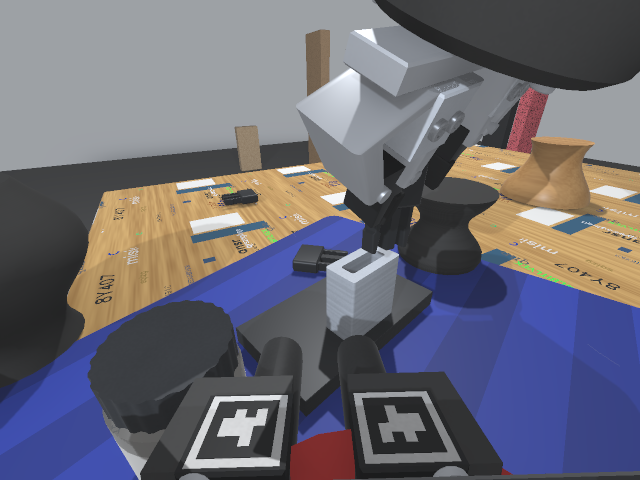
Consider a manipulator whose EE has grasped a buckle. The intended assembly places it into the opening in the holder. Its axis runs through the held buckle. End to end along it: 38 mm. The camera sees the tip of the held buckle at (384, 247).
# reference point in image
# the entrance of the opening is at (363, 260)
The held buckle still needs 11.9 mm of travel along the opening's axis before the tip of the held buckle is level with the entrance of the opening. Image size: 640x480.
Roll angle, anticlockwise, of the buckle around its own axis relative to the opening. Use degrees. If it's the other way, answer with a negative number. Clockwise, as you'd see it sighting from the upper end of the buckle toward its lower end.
-9
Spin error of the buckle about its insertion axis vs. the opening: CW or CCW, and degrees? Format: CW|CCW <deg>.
CW 9
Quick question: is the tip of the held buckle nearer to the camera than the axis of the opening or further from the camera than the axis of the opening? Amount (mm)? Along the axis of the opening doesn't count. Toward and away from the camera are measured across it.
nearer, 6.6 mm
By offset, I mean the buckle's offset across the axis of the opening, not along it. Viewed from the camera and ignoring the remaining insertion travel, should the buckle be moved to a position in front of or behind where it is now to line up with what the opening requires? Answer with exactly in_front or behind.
behind
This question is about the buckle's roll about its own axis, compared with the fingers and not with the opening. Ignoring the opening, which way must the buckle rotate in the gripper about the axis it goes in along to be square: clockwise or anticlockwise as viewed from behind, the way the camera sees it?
anticlockwise
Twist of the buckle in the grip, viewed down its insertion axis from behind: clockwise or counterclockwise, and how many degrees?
Clockwise 8°
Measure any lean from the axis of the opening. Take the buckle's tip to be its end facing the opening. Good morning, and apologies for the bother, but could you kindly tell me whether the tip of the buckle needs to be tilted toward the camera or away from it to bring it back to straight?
Away
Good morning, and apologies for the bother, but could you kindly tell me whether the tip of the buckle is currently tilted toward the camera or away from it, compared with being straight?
Toward
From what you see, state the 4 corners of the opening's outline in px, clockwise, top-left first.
(340, 267), (373, 249), (385, 254), (353, 274)
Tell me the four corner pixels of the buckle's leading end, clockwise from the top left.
(361, 248), (394, 241), (406, 246), (372, 254)
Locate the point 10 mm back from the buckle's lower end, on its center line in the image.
(388, 225)
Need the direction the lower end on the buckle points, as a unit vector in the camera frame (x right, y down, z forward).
[-0.08, 0.93, 0.35]
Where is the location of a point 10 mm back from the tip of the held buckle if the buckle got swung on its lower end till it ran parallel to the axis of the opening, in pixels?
(386, 226)
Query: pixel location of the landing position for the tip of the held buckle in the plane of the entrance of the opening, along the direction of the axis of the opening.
(381, 270)
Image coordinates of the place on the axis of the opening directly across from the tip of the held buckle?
(365, 238)
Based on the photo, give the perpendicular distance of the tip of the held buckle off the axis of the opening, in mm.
10.9 mm
